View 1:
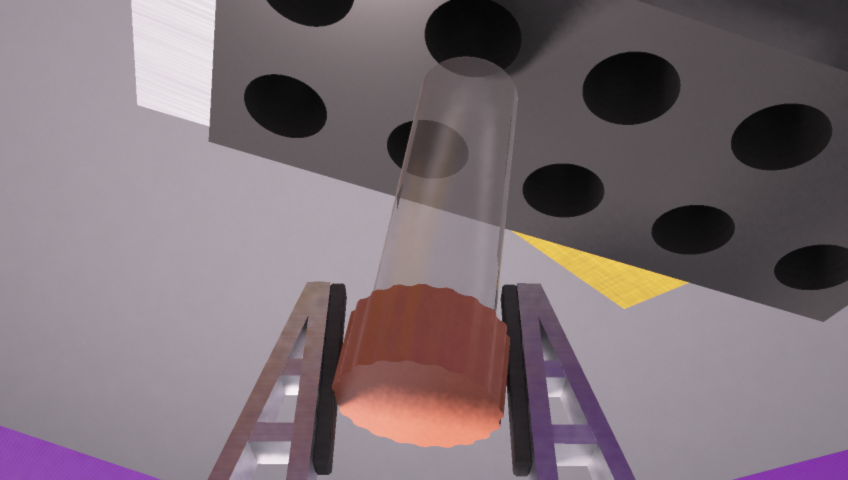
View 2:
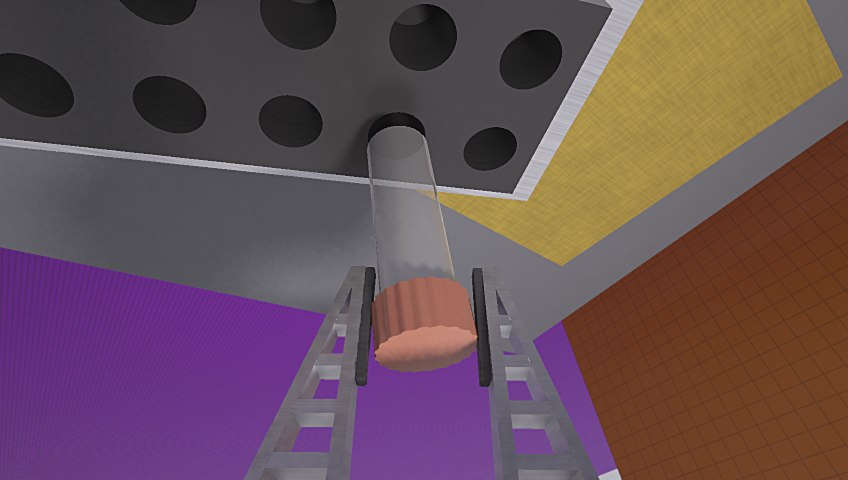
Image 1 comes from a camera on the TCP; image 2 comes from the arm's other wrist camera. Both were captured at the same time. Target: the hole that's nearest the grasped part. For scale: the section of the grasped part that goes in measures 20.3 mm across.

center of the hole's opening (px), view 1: (472, 38)
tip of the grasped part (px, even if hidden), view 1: (469, 94)
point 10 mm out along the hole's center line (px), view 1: (467, 69)
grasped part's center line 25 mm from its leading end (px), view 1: (455, 178)
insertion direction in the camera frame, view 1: [0.15, -0.78, 0.60]
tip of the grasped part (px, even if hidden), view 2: (397, 148)
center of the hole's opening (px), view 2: (396, 137)
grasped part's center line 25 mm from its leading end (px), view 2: (405, 203)
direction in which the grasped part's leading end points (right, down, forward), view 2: [-0.13, -0.79, 0.60]
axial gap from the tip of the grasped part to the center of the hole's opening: 12.3 mm
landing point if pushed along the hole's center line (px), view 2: (393, 126)
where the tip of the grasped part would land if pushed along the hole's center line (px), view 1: (475, 56)
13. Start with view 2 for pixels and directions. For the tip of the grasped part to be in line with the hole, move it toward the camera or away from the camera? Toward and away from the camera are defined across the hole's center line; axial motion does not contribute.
away
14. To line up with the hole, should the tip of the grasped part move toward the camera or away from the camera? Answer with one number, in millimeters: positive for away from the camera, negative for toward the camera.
4.8
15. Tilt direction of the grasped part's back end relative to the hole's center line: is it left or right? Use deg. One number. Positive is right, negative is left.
-1
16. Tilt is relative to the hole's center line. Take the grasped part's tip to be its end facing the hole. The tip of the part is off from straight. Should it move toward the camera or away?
away
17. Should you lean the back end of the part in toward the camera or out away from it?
toward
